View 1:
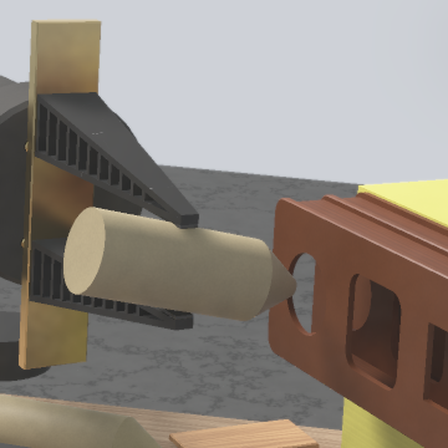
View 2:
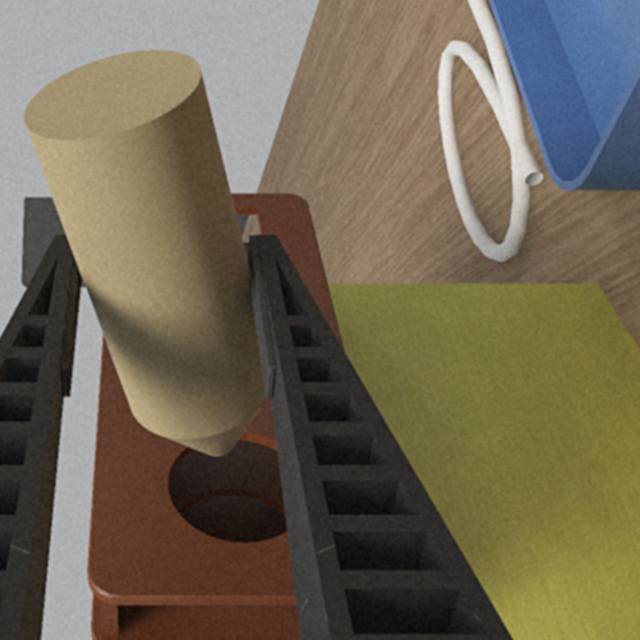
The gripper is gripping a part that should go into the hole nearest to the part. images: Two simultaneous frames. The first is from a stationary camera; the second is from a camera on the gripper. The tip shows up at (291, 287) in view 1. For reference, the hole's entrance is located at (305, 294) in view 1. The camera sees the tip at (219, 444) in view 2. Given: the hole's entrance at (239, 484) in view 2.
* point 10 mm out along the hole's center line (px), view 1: (278, 297)
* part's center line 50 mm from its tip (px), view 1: (150, 262)
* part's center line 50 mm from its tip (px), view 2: (150, 220)
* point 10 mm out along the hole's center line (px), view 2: (242, 446)
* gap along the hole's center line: 7.1 mm
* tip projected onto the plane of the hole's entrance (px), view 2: (217, 471)
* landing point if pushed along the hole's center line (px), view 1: (311, 285)

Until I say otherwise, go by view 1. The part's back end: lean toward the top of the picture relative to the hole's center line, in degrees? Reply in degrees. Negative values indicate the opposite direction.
14

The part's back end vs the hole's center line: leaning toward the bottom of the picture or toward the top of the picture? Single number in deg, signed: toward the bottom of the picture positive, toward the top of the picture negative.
-14

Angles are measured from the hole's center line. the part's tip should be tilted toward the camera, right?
yes

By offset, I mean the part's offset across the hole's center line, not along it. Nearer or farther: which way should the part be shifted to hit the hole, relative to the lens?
Farther

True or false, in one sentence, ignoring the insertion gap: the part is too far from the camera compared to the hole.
False, it is not too far from the camera.

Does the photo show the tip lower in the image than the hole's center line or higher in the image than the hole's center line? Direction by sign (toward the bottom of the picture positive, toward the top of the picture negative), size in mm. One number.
-2.6

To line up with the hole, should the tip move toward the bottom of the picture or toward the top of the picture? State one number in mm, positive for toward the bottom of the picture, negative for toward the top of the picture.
2.6

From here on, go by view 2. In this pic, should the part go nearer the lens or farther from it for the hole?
Nearer

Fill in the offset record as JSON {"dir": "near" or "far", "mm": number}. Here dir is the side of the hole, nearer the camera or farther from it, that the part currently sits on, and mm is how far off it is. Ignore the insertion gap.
{"dir": "far", "mm": 2.8}

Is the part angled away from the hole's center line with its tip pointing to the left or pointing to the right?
right

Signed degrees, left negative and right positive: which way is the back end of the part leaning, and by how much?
-14°
